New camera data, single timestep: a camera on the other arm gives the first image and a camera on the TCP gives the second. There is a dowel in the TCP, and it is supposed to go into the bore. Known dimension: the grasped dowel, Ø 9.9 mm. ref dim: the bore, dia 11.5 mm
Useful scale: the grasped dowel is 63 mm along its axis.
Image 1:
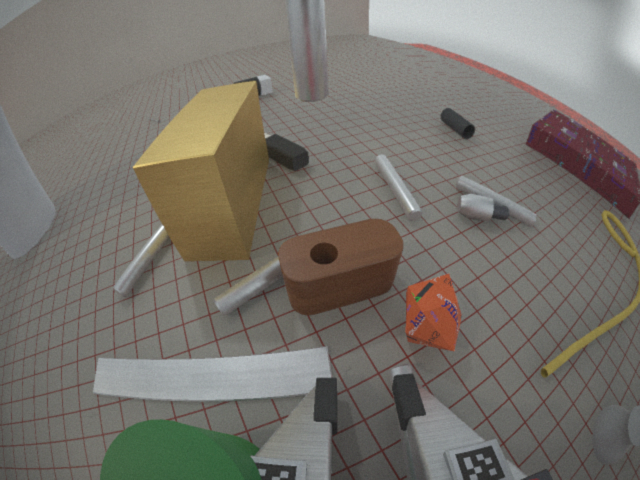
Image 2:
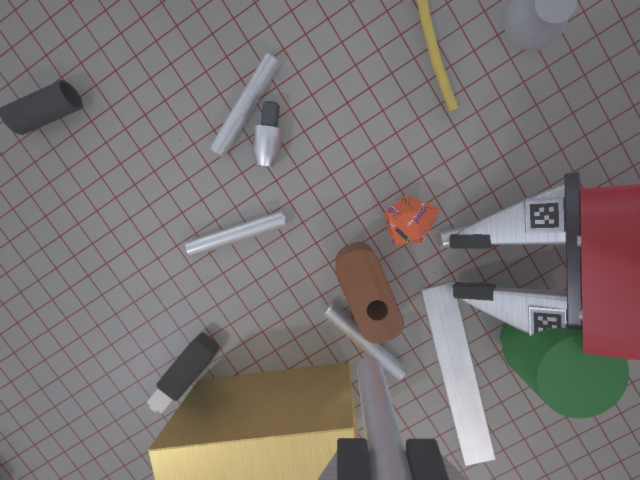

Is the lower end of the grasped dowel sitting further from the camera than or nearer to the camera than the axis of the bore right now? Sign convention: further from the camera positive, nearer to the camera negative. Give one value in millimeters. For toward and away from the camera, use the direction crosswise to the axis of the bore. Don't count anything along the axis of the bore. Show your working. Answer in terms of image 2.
Image 2: tip at (369, 367), bore at (377, 310)
Image 1: tip at (312, 97), bore at (324, 253)
Let g be the gap along the axis, d the offset away from image 2's camera, and s the offset to the right in image 2
s ≈ -9.9 mm
In image 2 it looks 19.4 mm out along the axis: 0.33 g + 0.94 d + 0.07 s = 19.4
In image 1 it looks 45.6 mm out along the axis: 0.63 g - 0.09 d - 0.77 s = 45.6
Solving: g = 60.3 mm, d = 0.2 mm
=> 0.2
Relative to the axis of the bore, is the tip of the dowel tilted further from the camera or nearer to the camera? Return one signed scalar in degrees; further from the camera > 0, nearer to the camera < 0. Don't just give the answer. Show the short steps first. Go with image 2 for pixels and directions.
If it were straight, the dowel would be seen about 27° from end-on
It's seen about 28° from end-on
Its tail end leans 28 - 27 = 1° further from the camera, so its tip points nearer to the camera
=> -1
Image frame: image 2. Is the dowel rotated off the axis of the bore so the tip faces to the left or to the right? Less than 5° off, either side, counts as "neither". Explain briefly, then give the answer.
Tip at (369, 367)
50 mm back along its center line: (388, 464)
If it were straight, that would be at (387, 462)
The difference has a component of 0.1 px to the right
At about 3.99 px/mm, that's 0.1 / 3.99 = 0.0 mm
Its tail end leans asin(0.0 / 50) = 0° that way
=> neither
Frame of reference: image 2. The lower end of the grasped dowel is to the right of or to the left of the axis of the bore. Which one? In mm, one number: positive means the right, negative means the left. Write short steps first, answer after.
Tip at (369, 367), bore at (377, 310)
Gap along the axis ≈ 60.4 mm
Pushed straight in, it lands at (359, 314)
Its miss has a component of 18.3 px to the left
Scale that way ≈ 1.86 px/mm
Offset = 18.3 / 1.86 = 9.8 mm
=> -9.8
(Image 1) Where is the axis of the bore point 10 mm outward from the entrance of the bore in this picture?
(323, 236)
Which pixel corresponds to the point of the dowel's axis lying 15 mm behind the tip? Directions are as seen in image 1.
(308, 49)
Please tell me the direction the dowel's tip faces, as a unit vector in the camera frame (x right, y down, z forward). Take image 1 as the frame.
[0.05, 0.66, 0.75]
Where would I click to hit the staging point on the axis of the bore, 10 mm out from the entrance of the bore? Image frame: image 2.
(379, 316)
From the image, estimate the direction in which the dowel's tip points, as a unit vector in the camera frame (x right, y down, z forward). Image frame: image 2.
[0.04, -0.15, 0.99]
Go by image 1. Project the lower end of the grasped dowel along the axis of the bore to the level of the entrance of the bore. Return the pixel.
(320, 235)
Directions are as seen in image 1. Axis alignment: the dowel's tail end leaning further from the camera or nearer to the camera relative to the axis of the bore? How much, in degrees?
0°
